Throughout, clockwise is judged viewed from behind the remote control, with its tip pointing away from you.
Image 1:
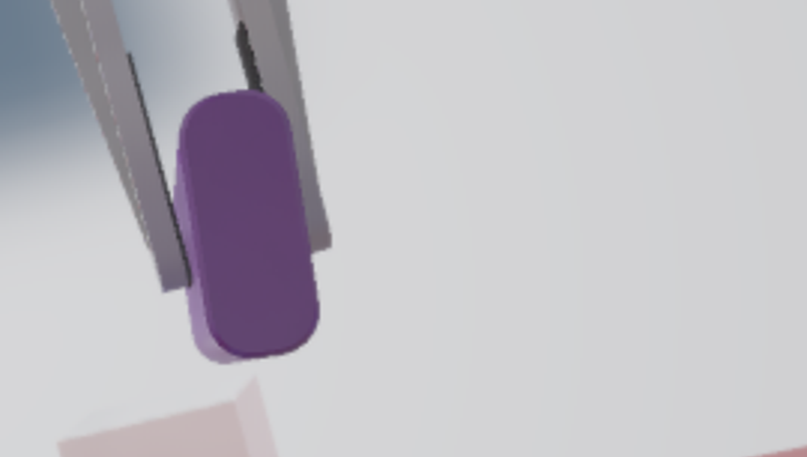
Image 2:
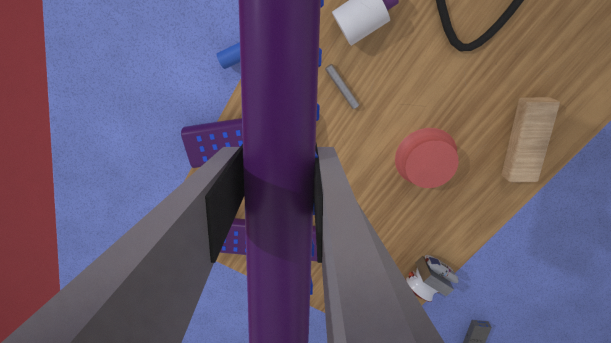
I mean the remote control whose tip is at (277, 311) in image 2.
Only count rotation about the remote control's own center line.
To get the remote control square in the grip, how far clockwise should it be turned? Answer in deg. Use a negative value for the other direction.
+6.4
